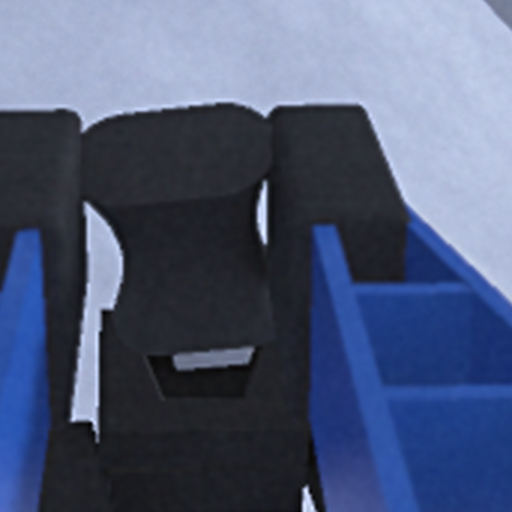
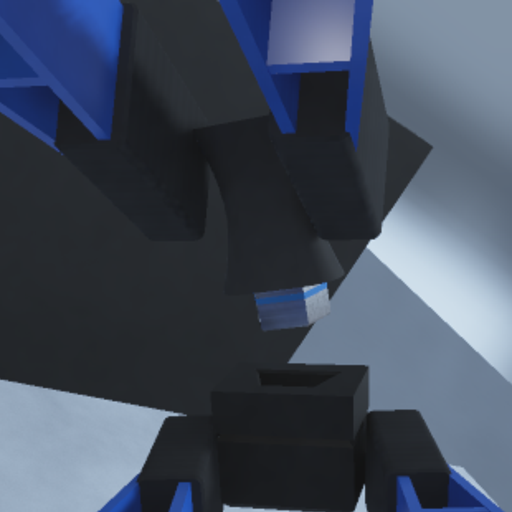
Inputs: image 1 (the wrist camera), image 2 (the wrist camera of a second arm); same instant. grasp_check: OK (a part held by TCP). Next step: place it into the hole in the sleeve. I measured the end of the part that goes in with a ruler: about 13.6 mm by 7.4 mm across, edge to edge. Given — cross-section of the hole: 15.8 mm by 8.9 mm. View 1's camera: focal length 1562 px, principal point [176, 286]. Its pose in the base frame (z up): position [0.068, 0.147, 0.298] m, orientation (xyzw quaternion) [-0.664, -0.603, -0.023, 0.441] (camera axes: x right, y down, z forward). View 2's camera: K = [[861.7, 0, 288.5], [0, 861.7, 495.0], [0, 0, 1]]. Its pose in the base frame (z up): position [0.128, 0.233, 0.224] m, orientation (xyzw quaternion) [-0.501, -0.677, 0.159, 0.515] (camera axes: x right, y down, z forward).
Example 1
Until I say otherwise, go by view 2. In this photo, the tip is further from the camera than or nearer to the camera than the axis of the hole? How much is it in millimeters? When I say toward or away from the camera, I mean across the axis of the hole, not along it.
nearer, 4.5 mm
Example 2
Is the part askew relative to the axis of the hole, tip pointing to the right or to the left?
right
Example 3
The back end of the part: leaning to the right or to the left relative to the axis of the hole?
left
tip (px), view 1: [212, 342]
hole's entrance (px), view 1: [202, 367]
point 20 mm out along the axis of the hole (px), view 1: [202, 269]
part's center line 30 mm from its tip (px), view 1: [176, 179]
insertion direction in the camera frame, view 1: [0.01, 0.61, 0.79]
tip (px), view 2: [290, 323]
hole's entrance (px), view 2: [292, 378]
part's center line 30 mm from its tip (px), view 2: [259, 144]
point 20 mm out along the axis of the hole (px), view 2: [288, 270]
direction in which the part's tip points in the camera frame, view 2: [0.17, 0.90, 0.40]
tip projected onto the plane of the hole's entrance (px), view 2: [292, 385]
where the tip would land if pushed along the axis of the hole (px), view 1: [211, 395]
